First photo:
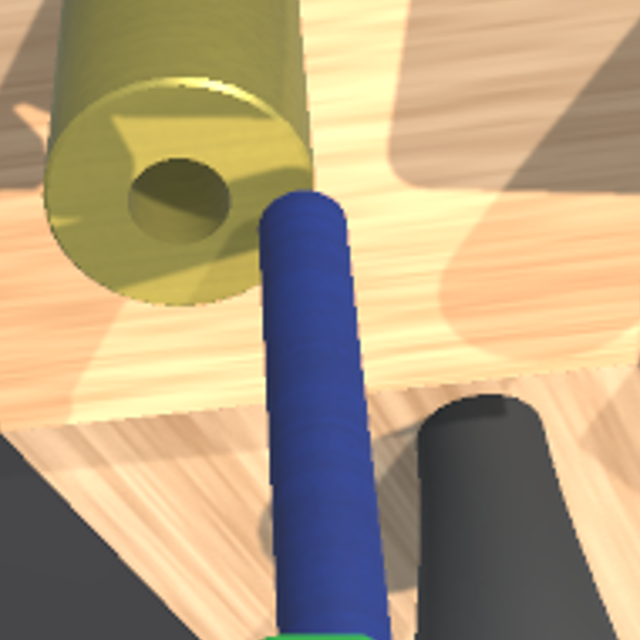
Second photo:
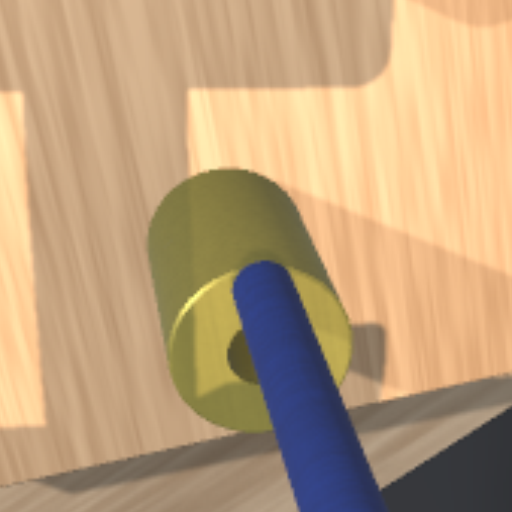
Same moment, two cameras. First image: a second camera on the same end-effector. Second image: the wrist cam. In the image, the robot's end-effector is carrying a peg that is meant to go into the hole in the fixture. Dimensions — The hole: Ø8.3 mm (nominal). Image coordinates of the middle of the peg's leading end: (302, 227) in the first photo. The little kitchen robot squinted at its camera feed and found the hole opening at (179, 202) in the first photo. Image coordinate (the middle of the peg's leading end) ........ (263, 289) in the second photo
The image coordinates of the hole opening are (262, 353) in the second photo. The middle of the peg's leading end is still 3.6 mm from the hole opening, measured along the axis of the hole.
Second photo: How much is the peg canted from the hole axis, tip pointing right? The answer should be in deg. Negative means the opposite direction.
0
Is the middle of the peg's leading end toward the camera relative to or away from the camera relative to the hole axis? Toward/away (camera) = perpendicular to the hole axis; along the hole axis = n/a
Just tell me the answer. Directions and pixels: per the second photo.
toward
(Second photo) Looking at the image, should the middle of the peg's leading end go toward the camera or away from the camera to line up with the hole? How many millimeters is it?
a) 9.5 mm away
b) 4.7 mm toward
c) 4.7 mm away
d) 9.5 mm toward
a
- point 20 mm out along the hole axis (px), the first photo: (177, 367)
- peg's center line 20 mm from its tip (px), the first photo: (315, 399)
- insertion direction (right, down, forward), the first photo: [0.01, -0.75, 0.66]
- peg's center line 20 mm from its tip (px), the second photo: (292, 370)
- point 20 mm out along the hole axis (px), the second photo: (289, 437)
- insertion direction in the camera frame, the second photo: [-0.22, -0.44, 0.87]
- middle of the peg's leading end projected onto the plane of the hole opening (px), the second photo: (258, 277)
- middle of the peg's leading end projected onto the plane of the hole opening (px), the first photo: (300, 200)
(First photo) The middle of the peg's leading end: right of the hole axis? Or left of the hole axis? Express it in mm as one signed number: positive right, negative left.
9.8
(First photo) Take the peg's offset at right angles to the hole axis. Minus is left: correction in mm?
-9.8 mm
